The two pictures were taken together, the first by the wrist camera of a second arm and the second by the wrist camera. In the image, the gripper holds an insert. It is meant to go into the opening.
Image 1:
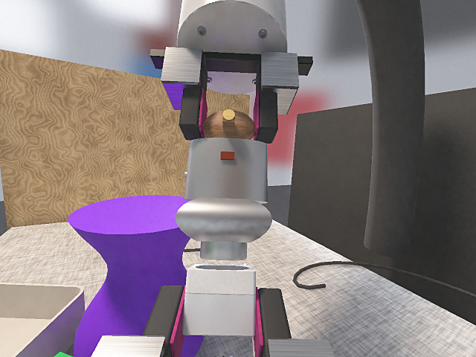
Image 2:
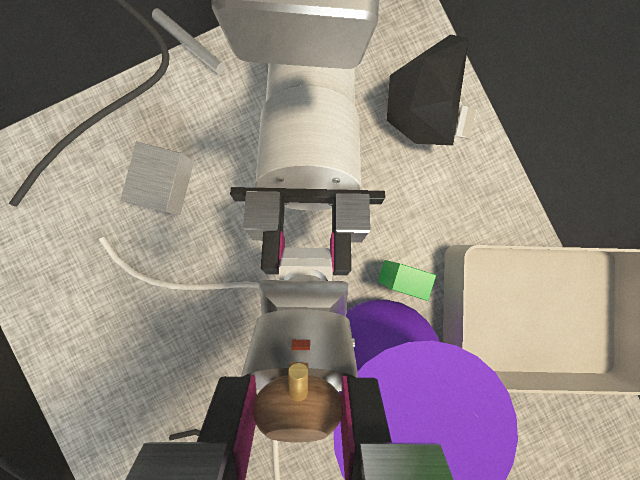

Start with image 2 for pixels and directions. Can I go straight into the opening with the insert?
Yes. It's lined up and straight, so slide it straight in.
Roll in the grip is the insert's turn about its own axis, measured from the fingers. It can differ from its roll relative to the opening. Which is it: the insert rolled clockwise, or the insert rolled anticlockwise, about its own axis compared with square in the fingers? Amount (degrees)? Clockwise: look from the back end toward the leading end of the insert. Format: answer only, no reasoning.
0 deg
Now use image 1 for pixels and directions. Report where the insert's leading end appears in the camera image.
(223, 258)
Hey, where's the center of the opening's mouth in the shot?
(222, 267)
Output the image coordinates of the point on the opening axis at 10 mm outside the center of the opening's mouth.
(223, 245)
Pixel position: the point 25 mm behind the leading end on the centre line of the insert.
(225, 207)
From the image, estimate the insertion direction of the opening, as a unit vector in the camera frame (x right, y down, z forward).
[-0.03, 0.96, -0.29]
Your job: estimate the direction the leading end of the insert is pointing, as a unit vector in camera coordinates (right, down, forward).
[-0.03, 0.96, -0.29]
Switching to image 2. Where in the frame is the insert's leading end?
(305, 287)
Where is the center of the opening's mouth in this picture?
(305, 284)
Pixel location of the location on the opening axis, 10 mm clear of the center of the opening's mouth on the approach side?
(305, 294)
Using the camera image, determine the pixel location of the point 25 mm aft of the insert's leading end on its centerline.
(303, 316)
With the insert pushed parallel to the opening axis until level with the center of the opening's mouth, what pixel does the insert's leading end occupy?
(305, 283)
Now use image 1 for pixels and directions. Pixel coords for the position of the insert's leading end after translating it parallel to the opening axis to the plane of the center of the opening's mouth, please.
(222, 267)
